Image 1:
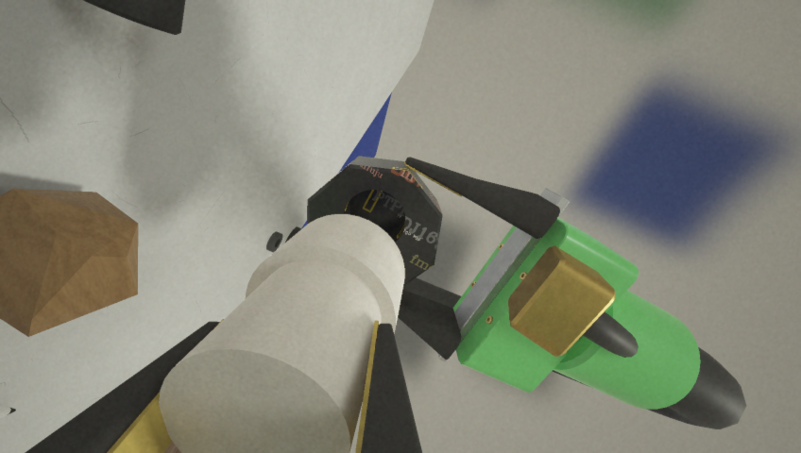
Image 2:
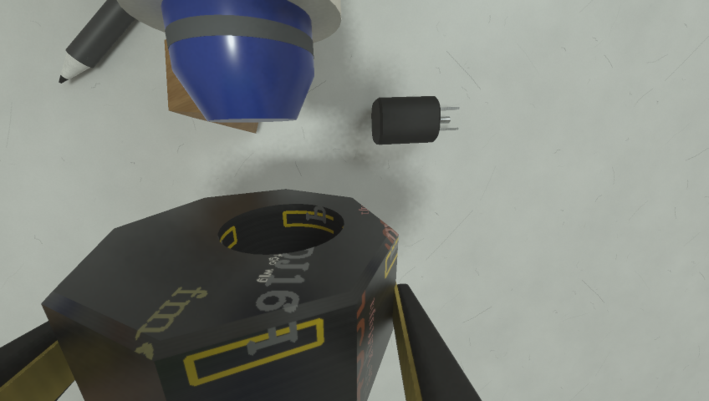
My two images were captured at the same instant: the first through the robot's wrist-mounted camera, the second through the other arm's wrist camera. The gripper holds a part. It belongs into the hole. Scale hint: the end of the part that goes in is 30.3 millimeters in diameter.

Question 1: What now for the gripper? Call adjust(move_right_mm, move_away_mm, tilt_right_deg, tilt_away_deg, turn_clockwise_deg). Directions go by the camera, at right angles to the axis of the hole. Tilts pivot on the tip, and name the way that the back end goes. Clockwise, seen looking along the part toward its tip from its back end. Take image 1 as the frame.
adjust(2.9, -5.1, 5, -1, 0)
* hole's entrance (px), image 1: (374, 220)
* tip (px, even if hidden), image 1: (358, 248)
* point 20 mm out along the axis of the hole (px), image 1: (370, 234)
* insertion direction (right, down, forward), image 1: [0.01, -0.34, 0.94]
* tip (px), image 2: (254, 120)
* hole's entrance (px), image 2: (284, 224)
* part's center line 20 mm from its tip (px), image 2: (243, 28)
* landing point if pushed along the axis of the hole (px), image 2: (265, 221)
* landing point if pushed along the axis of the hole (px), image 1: (366, 227)
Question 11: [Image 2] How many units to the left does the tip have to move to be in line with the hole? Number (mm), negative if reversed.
-4.7
